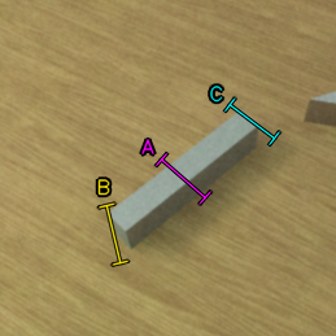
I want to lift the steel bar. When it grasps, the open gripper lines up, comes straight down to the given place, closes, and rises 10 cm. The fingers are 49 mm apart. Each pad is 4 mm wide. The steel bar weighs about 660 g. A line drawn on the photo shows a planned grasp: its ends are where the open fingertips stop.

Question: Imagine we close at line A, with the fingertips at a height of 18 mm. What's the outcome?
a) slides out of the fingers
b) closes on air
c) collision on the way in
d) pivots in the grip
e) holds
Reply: e
